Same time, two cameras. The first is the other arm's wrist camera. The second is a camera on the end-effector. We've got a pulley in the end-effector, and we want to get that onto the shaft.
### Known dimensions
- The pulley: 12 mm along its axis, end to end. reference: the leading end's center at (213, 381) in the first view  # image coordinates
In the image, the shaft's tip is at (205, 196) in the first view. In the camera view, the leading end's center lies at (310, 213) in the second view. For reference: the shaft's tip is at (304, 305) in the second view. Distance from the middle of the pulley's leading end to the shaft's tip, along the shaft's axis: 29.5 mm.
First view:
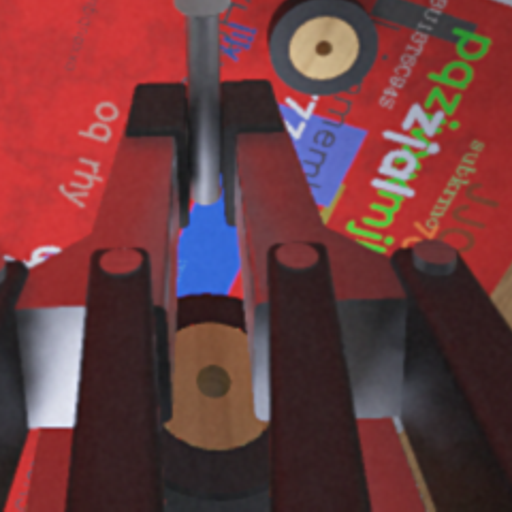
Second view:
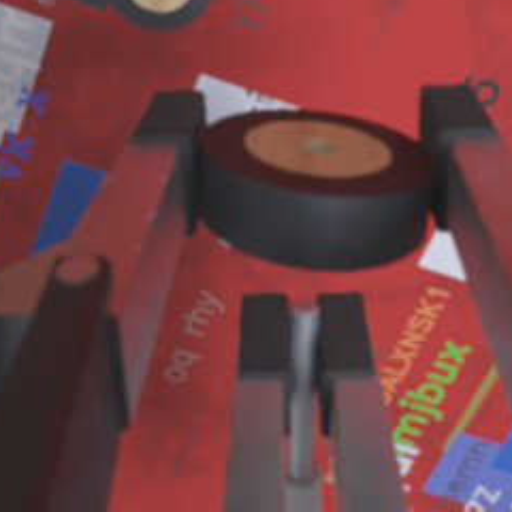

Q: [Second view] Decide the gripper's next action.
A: Swing the pulley's tail end 5 degrees left and 4 degrees toward the camera, pivoting on its leading end. Move the pulley 1 mm left and 16 mm away from the camera. Then guide it straight on.
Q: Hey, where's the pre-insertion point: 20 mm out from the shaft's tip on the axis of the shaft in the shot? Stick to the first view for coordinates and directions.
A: (207, 273)
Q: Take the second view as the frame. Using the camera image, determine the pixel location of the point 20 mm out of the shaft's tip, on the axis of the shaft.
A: (306, 214)
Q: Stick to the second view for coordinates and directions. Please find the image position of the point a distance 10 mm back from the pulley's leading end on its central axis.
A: (316, 157)
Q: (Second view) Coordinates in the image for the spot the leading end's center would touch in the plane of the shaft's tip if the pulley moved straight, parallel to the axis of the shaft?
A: (306, 363)
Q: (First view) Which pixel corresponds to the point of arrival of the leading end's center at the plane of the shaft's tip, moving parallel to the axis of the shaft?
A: (211, 265)
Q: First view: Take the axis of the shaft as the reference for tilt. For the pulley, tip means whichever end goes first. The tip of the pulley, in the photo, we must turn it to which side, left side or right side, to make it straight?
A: left
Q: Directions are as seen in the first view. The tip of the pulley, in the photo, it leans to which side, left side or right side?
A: right
